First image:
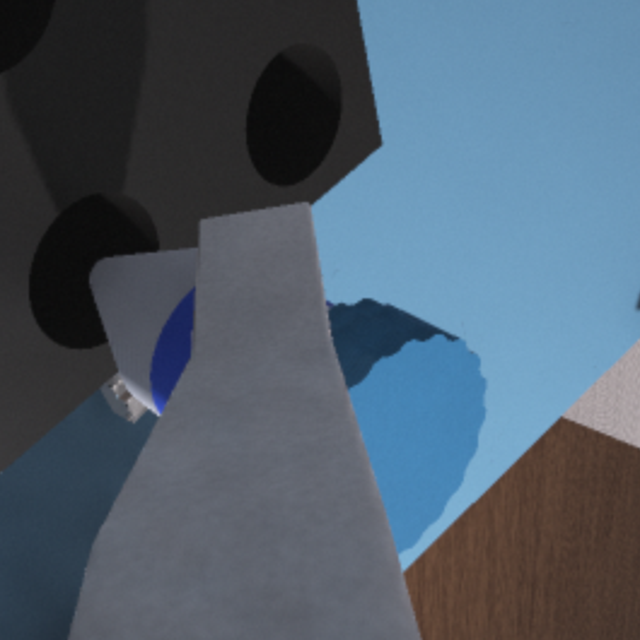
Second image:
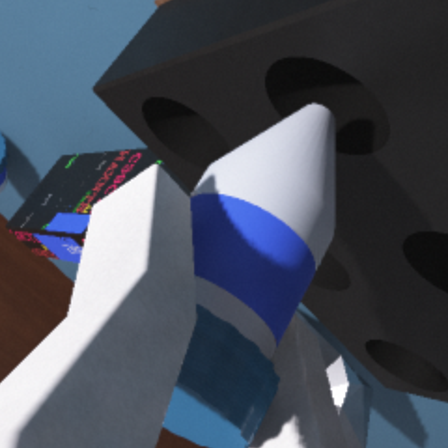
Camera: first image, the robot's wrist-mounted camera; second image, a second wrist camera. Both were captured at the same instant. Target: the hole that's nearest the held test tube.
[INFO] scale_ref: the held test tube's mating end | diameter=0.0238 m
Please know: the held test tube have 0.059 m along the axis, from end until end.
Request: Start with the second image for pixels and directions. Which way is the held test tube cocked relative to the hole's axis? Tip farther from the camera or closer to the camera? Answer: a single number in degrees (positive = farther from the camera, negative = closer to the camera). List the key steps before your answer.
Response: If it were straight, the held test tube would be seen about 58° from end-on
It's seen about 53° from end-on
Its rear end leans 58 - 53 = 5° closer to the camera, so its tip points farther from the camera
Answer: 5
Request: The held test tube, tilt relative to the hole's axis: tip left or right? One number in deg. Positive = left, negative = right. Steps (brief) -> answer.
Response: Tip at [319, 115]
30 mm back along its center line: [244, 246]
If it were straight, that would be at [231, 245]
The difference has a component of 11.0 px right
At about 6.1 px/mm, that's 11.0 / 6.1 = 1.8 mm
Its rear end leans asin(1.8 / 30) = 3° that way, so its tip points left
Answer: 3
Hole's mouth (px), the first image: [97, 271]
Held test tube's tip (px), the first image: [106, 275]
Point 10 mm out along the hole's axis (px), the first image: [140, 291]
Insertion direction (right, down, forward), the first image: [-0.69, -0.29, 0.66]
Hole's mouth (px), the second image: [325, 108]
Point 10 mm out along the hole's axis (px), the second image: [297, 149]
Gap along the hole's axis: 2.0 mm
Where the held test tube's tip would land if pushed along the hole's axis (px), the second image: [324, 107]
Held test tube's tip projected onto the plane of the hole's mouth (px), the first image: [98, 272]
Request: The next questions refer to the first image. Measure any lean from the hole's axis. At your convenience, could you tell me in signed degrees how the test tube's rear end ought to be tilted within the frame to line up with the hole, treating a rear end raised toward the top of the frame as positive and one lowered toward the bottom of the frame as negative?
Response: +5°
